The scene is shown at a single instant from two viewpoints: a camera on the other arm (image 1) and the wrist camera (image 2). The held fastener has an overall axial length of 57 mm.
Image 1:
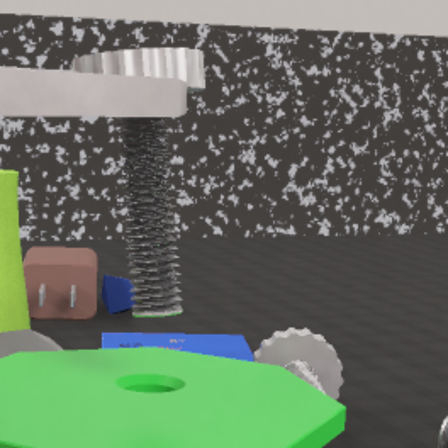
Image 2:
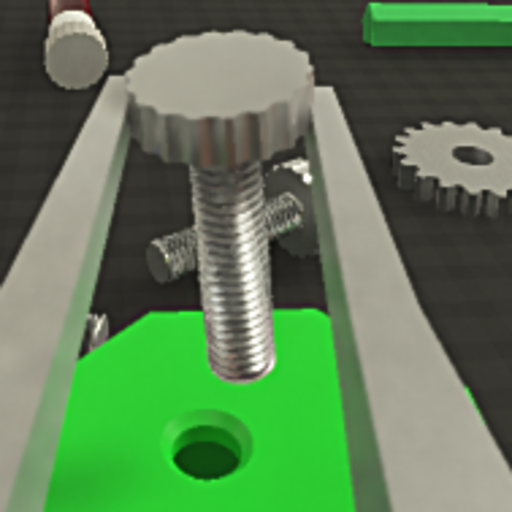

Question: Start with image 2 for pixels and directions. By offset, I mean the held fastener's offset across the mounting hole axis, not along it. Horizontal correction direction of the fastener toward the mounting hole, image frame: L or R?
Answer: L
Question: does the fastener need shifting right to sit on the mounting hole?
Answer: no
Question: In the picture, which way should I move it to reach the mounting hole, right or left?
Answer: left
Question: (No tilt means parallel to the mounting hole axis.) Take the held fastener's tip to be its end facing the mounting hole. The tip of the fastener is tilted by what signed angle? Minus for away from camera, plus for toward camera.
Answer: -5°
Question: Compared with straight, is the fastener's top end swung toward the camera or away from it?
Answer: The top end is swung toward the camera.
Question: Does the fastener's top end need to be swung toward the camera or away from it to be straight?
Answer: The top end needs to be swung away from the camera.
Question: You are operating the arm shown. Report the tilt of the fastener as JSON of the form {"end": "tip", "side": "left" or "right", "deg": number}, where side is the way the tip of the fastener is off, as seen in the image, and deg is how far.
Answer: {"end": "tip", "side": "right", "deg": 7}
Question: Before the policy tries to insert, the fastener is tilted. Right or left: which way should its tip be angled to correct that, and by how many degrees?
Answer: Left, 7 degrees
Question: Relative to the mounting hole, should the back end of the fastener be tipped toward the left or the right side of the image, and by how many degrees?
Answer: Toward the right side, 7 degrees
